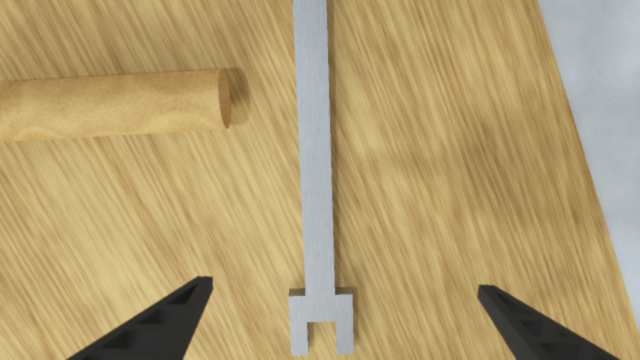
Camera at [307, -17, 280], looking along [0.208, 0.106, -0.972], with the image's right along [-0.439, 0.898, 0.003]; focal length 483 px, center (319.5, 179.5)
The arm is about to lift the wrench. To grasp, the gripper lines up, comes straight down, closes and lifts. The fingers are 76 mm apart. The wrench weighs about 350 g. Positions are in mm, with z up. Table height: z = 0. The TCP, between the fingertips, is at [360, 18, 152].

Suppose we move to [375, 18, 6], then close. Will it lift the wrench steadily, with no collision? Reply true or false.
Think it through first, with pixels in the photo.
Open fingertips: [256, 195] and [385, 199]
Their height above the table: 6 mm
Way in: clear.
The fingers overlap it by 4 mm from their tips.
Width at the pads: 17 mm
Once gripped, the pads press on it head-on.
Weight: about 350 g
Center of mass: [317, 204], 5 mm horizontally from the middle of where it's gripped
The pads can hold that.
Answer: true
